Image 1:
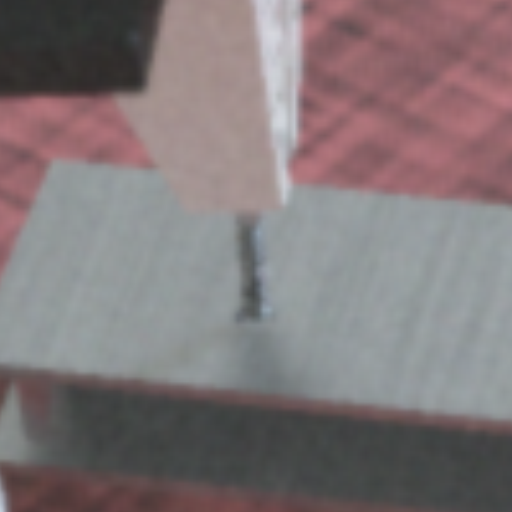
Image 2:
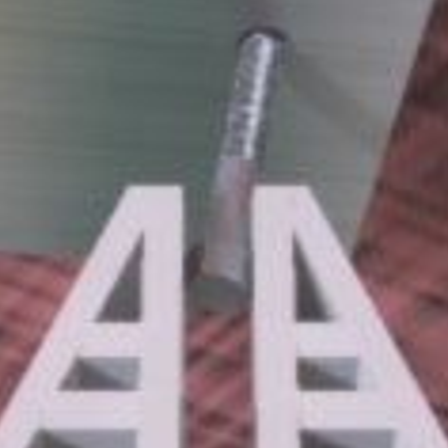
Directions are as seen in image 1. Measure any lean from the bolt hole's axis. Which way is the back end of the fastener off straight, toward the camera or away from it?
Away from the camera, by 9°.
